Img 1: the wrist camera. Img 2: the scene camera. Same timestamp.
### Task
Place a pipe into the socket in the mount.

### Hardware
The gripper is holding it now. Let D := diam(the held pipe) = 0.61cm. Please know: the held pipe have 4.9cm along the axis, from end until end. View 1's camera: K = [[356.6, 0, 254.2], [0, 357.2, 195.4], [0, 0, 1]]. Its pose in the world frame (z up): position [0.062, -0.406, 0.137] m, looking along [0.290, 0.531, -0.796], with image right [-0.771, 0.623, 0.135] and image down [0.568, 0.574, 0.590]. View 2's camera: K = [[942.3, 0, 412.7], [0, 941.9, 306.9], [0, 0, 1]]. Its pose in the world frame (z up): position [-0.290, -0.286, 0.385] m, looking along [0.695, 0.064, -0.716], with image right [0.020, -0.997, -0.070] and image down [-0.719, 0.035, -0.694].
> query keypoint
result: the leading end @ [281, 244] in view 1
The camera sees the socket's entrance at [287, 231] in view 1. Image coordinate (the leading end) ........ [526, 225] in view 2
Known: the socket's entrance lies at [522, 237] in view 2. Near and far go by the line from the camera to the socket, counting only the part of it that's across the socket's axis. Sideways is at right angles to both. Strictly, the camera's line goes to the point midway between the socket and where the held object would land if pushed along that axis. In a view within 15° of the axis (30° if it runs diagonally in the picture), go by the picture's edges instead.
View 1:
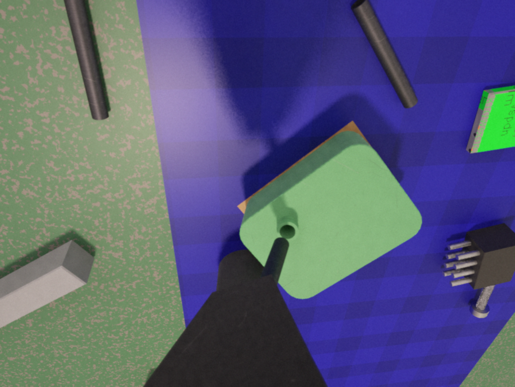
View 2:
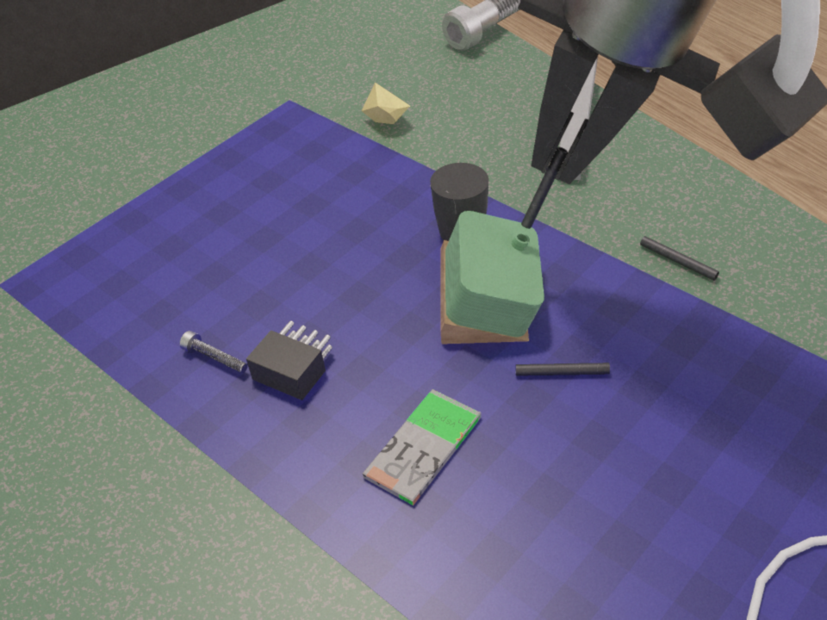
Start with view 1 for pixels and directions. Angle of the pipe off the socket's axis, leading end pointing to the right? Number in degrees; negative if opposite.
10
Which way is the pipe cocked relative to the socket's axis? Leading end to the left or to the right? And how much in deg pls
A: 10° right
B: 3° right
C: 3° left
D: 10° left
A
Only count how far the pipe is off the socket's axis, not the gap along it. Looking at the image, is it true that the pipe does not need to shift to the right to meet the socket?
No
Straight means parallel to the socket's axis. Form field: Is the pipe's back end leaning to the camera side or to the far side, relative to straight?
The back end leans 4° to the far side.
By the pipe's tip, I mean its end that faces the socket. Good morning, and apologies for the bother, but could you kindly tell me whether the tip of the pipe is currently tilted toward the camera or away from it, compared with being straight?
Toward
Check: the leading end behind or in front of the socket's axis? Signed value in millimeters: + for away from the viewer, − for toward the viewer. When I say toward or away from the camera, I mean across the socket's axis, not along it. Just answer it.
1.9
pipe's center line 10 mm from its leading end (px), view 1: [276, 258]
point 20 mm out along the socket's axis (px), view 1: [287, 258]
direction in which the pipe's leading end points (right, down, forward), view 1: [0.25, -0.41, 0.88]
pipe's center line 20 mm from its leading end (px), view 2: [540, 195]
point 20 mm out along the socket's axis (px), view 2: [535, 211]
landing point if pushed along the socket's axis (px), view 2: [521, 234]
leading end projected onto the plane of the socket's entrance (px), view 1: [281, 236]
